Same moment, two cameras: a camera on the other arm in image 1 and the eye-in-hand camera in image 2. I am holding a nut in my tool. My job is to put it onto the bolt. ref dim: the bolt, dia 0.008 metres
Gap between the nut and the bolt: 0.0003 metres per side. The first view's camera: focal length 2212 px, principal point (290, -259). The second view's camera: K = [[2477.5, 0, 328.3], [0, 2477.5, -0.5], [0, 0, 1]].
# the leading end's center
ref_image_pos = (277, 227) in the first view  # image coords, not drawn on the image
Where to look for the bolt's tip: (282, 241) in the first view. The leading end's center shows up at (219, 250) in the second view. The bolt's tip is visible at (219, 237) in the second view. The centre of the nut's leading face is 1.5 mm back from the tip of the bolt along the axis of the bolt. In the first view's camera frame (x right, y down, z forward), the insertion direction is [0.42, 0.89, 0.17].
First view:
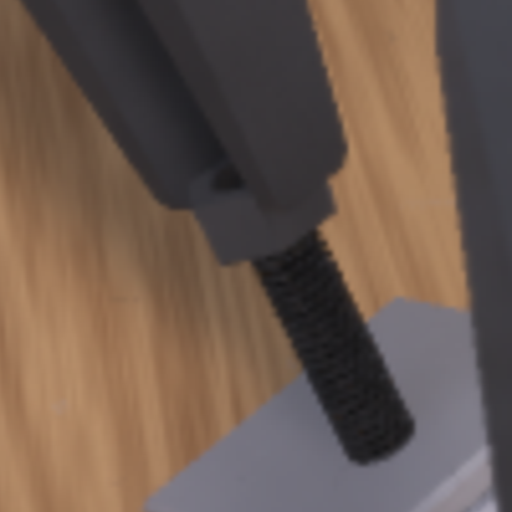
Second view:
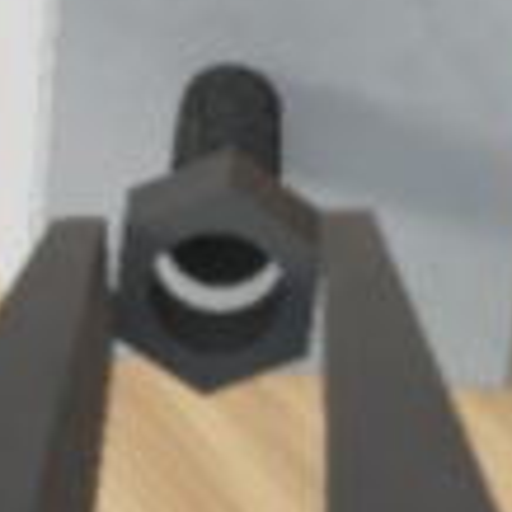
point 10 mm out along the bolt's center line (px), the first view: (240, 155)
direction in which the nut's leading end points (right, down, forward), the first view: [0.42, 0.89, 0.17]
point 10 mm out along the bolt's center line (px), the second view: (214, 302)
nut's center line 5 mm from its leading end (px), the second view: (216, 281)
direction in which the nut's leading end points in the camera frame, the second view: [-0.01, -0.31, 0.95]
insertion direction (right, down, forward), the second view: [-0.01, -0.31, 0.95]
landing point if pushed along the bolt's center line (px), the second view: (220, 240)
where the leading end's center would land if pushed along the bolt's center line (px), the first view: (283, 240)
